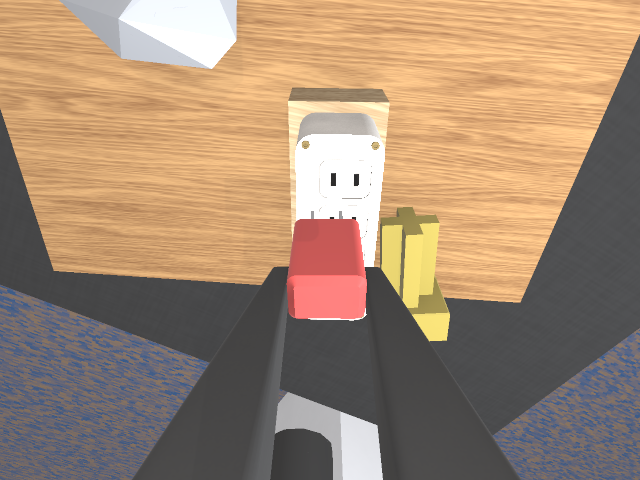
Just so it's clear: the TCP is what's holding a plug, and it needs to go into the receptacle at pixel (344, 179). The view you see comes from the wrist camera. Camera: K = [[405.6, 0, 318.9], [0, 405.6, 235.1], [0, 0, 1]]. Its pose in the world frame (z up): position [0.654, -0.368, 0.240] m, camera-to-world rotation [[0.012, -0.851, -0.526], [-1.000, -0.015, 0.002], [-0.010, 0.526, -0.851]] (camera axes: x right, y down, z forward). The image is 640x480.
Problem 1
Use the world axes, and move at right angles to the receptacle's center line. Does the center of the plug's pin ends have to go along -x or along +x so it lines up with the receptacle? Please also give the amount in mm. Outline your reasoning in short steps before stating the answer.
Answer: Move right ≈ 10.2 mm, along [0.09, -1.00, 0.00]
Move farther from the camera ≈ 1.4 mm, along [-1.00, -0.09, 0.00]
x: 10.2 × 0.09 + 1.4 × -1.0 = -0.5 mm
Answer: -x, 0.5 mm
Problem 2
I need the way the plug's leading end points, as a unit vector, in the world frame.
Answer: [0.01, -0.01, -1.00]
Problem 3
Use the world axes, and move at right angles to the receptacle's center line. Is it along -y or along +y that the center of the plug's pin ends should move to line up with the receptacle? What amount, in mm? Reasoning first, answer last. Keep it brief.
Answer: Move right ≈ 10.2 mm, along [0.09, -1.00, 0.00]
Move farther from the camera ≈ 1.4 mm, along [-1.00, -0.09, 0.00]
y: 10.2 × -1.0 + 1.4 × -0.09 = -10.3 mm
Answer: -y, 10.3 mm
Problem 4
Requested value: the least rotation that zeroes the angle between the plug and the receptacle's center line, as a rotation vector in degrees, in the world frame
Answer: [0, 0, 0]
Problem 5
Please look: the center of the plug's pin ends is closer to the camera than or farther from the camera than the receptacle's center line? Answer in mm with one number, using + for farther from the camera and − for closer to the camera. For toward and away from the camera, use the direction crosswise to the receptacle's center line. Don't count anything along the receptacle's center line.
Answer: -1.4
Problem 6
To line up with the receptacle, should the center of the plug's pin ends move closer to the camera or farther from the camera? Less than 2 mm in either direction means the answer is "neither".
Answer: neither
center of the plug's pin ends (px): [326, 216]
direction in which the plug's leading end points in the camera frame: [0.02, -0.53, 0.85]
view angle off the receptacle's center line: 24 degrees
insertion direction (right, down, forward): [0.01, -0.53, 0.85]
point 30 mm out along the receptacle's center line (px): [347, 204]
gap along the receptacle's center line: 42.4 mm
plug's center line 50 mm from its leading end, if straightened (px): [327, 284]
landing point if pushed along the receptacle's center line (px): [326, 178]
